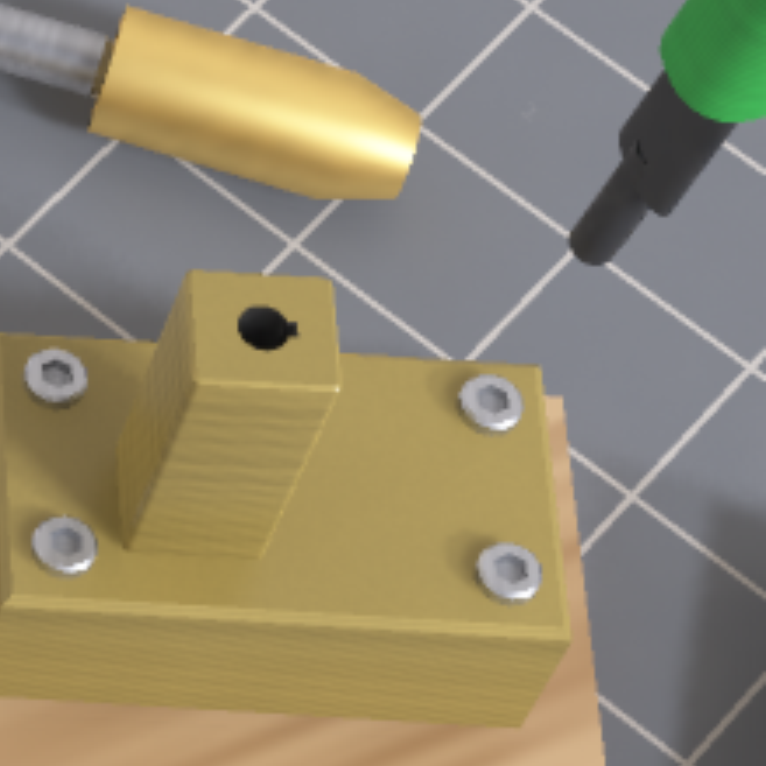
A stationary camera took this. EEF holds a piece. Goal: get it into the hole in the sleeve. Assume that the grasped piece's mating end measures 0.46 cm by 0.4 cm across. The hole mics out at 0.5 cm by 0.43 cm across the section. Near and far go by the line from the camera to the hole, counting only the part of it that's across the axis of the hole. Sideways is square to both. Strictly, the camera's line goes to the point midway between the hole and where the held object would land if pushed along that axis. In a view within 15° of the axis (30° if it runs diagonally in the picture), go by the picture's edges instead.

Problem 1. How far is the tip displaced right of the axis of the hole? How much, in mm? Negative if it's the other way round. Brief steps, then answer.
Tip at [590, 246], hole at [263, 328]
Gap along the axis ≈ 6.6 mm
Pushed straight in, it lands at [568, 287]
Its miss has a component of 257.6 px right
Scale that way ≈ 12.28 px/mm
Offset = 257.6 / 12.28 = 21.0 mm
Final answer: 21.0
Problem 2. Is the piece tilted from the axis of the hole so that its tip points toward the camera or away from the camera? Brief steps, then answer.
Tip at [590, 246]
30 mm back along its center line: [738, 44]
If it were straight, that would be at [697, 43]
The difference has a component of 16.3 px away from the camera
At about 10.15 px/mm, that's 16.3 / 10.15 = 1.6 mm
Its tail end leans asin(1.6 / 30) = 3° that way, so its tip points toward the camera
Final answer: Toward
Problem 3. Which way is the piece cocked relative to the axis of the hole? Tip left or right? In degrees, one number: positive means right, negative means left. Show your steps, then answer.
Tip at [590, 246]
30 mm back along its center line: [738, 44]
If it were straight, that would be at [697, 43]
The difference has a component of 37.4 px right
At about 13.34 px/mm, that's 37.4 / 13.34 = 2.8 mm
Its tail end leans asin(2.8 / 30) = 5° that way, so its tip points left
Final answer: -5
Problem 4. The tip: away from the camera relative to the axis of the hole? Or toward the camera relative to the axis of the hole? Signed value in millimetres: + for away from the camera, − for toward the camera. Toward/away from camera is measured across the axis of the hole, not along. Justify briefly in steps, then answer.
Tip at [590, 246], hole at [263, 328]
Gap along the axis ≈ 6.6 mm
Pushed straight in, it lands at [568, 287]
Its miss has a component of 162.1 px away from the camera
Scale that way ≈ 9.83 px/mm
Offset = 162.1 / 9.83 = 16.5 mm
Final answer: 16.5
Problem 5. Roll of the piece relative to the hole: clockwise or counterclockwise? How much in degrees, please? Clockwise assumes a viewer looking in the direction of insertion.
Counterclockwise, 15 degrees
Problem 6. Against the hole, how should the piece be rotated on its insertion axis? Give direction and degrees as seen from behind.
Clockwise 15°
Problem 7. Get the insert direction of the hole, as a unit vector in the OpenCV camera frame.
[-0.02, 0.53, 0.85]
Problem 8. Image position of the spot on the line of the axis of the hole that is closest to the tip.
[281, 286]
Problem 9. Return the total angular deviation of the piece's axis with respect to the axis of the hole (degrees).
6 degrees
